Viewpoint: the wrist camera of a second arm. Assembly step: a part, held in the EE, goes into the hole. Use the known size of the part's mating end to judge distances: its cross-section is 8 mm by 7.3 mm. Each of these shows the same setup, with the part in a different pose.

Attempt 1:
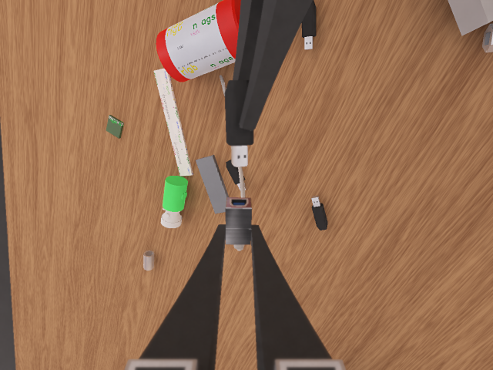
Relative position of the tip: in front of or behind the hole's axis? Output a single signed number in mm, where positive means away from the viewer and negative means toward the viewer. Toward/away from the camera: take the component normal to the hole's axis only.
4
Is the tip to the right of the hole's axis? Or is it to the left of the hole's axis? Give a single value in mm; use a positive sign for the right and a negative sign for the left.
0

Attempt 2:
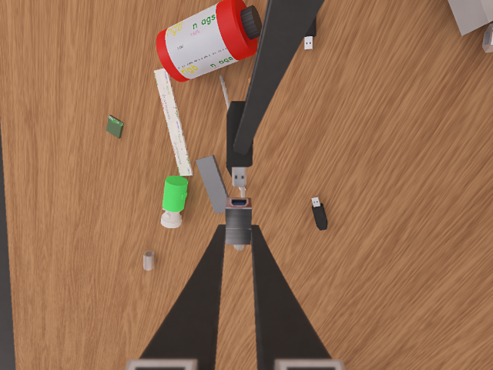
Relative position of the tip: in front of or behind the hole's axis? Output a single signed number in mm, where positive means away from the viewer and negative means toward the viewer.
0
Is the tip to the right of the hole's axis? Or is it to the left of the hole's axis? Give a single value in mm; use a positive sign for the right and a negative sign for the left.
0

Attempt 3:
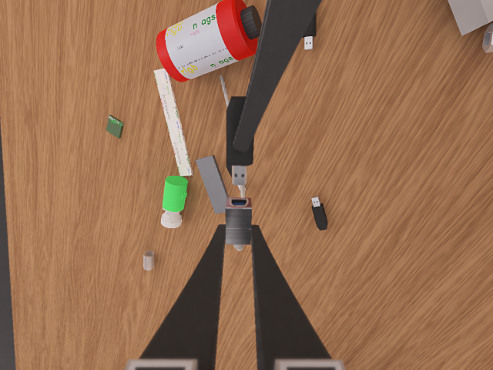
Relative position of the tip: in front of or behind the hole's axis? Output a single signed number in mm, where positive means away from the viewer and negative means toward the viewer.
-4
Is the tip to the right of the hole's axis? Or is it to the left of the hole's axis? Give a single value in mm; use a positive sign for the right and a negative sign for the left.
0

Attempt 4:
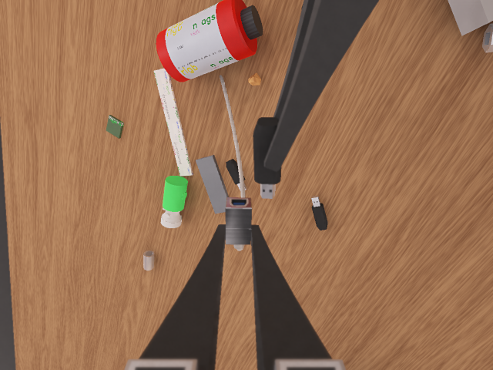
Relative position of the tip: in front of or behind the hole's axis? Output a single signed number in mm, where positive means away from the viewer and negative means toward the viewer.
-2
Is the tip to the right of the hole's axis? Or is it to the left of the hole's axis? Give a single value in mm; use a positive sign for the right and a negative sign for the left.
16

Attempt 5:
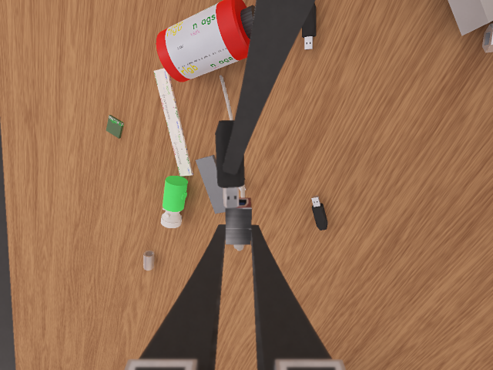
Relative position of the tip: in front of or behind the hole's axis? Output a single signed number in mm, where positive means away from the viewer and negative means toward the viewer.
-10
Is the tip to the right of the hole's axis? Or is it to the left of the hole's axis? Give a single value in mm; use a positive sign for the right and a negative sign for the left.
-4

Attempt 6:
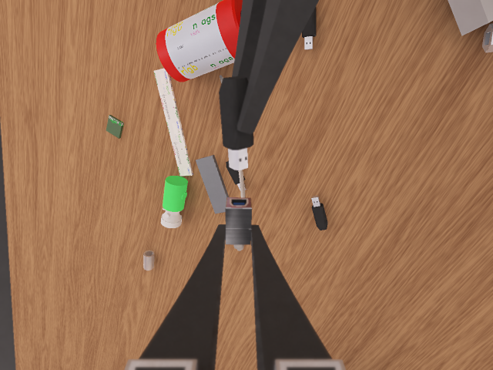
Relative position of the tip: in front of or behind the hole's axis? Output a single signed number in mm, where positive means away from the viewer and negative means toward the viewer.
-5

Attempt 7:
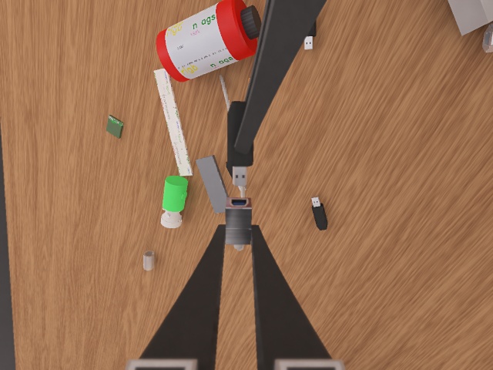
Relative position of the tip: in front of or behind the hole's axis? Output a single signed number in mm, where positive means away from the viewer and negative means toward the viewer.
2
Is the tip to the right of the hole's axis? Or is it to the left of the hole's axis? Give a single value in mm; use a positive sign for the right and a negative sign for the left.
0

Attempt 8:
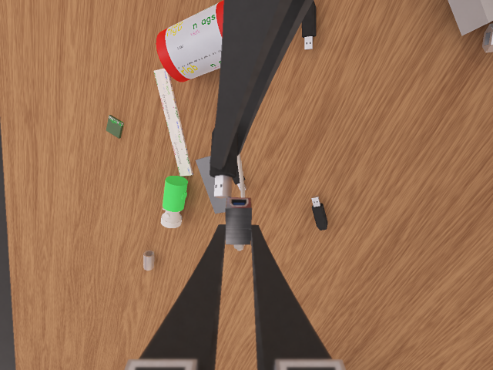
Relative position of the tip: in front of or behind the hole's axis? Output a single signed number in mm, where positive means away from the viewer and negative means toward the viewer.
1
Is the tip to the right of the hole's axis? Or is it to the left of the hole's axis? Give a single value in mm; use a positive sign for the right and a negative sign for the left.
-10
